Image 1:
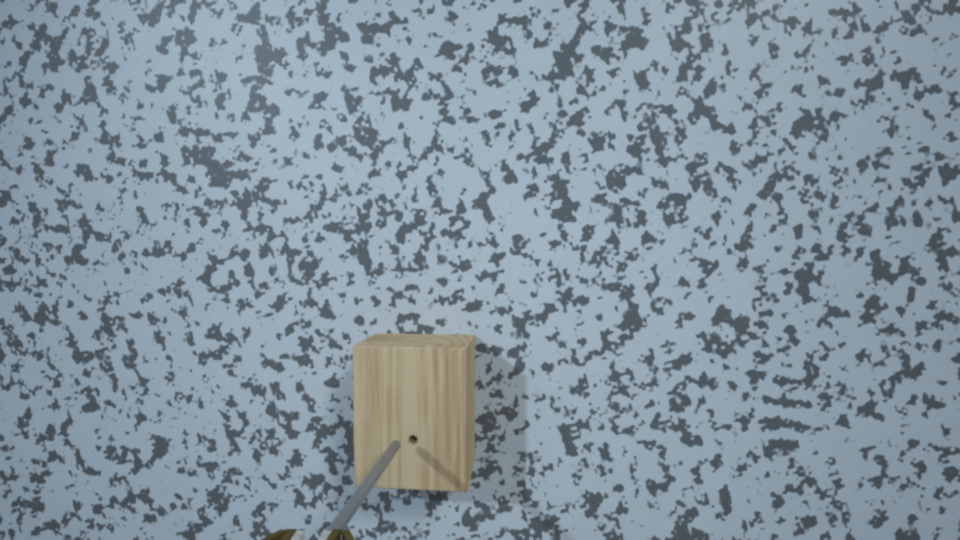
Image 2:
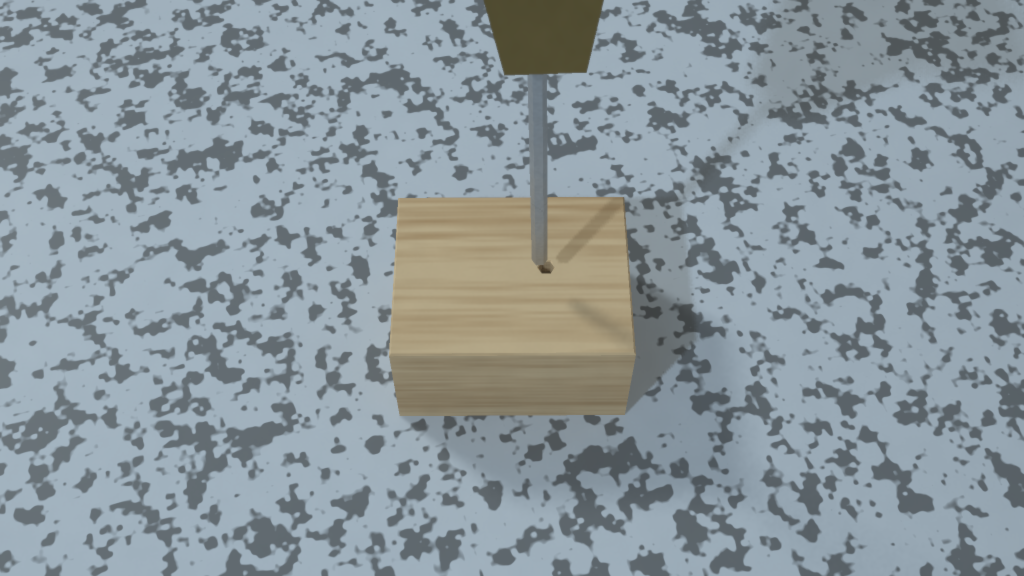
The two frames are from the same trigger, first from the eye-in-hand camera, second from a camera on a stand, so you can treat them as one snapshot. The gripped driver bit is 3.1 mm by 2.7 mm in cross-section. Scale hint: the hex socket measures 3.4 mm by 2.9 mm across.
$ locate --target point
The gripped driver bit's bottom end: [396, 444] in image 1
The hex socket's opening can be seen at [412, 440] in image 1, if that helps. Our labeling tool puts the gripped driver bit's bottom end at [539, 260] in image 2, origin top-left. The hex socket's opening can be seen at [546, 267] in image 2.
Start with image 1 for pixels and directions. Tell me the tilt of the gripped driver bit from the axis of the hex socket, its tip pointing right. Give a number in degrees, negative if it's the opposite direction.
0
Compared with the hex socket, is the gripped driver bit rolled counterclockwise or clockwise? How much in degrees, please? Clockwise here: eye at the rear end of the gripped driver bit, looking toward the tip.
0 degrees
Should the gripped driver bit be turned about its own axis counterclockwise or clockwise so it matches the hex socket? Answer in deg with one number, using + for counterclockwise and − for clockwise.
0
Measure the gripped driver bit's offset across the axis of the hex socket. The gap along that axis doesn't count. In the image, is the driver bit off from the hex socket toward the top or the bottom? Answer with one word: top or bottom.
top
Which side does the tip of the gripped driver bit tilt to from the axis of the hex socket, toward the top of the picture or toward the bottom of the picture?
down
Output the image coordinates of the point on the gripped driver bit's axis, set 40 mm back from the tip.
[351, 506]
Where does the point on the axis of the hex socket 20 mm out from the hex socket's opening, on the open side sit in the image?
[397, 466]
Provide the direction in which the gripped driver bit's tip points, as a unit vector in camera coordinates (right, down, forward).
[0.10, -0.01, 1.00]
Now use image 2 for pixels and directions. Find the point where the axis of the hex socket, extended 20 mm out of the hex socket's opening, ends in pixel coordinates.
[549, 208]
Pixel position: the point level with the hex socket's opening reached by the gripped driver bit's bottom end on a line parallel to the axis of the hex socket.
[538, 281]
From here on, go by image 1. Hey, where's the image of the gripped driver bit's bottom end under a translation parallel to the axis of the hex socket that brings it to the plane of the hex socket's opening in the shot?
[402, 435]
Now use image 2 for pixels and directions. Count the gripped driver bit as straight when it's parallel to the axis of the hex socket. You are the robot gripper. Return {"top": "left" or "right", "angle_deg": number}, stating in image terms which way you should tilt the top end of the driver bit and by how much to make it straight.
{"top": "right", "angle_deg": 2}
